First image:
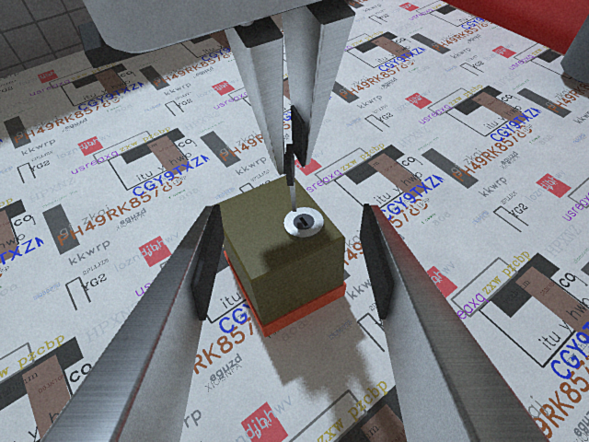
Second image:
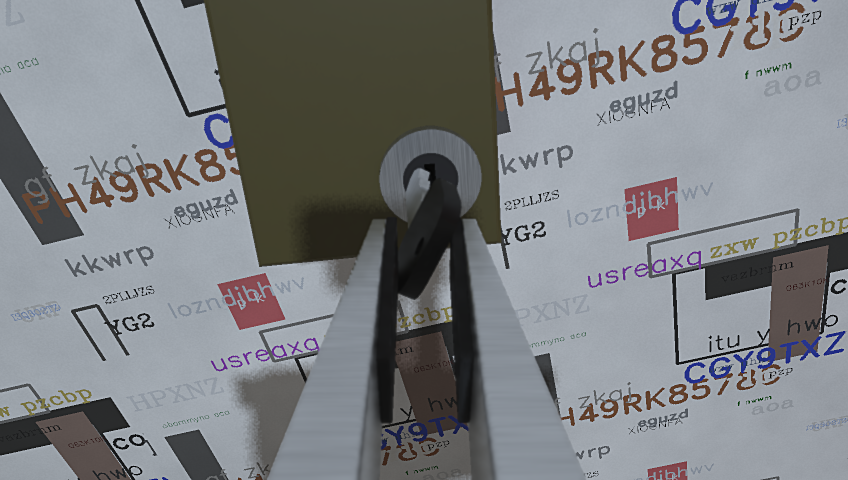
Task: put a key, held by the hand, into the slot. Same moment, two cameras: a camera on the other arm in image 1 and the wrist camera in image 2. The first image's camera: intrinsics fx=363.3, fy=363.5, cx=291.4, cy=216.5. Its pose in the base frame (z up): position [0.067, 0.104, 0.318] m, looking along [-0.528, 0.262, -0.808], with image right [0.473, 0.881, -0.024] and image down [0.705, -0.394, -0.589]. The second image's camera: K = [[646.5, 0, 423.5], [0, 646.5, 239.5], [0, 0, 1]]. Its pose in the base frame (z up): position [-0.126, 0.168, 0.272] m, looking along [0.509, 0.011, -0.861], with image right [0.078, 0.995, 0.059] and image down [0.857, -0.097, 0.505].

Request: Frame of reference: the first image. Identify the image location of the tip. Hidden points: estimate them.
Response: [295, 210]
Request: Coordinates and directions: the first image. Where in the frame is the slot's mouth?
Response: [303, 221]
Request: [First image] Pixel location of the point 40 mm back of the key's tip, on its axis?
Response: [289, 161]
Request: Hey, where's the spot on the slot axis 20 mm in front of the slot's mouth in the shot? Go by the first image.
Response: [301, 200]
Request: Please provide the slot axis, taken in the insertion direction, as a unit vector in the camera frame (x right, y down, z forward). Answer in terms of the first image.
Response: [0.08, 0.67, 0.74]
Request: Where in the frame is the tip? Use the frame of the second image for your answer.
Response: [416, 176]
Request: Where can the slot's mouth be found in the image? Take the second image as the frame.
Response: [430, 179]
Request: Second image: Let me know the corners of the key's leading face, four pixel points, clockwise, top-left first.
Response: [414, 170], [423, 174], [419, 183], [410, 179]
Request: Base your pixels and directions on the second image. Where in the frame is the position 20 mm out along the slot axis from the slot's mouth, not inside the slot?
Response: [435, 207]
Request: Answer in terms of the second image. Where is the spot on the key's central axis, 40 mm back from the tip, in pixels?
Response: [426, 242]
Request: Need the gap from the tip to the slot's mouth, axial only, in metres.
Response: 0.0093 m
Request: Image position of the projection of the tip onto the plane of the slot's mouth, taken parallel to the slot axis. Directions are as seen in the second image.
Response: [415, 165]
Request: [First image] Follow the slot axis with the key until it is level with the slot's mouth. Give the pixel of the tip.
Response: [296, 219]
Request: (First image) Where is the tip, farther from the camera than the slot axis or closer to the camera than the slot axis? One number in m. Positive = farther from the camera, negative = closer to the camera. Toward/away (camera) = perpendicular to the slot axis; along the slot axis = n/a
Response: 0.0023
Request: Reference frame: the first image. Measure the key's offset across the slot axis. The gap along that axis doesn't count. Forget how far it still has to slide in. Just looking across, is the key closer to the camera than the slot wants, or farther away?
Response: farther away
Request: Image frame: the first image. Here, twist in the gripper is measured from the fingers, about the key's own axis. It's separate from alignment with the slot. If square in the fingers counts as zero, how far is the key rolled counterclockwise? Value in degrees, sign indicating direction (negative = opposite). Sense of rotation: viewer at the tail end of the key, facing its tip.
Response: -26
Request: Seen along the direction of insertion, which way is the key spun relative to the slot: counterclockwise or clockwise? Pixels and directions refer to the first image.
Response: It's spun clockwise.
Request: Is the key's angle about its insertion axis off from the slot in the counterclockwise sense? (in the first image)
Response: No.
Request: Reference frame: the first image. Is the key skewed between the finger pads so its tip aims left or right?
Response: left
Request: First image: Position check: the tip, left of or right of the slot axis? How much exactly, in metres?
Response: left, 0.0049 m
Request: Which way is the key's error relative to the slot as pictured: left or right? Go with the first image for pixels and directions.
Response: Left
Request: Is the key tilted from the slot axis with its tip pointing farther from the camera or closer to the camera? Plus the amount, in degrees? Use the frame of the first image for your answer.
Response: 0 degrees
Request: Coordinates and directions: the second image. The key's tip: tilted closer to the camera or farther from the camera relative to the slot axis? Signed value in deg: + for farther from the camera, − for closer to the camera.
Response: 0
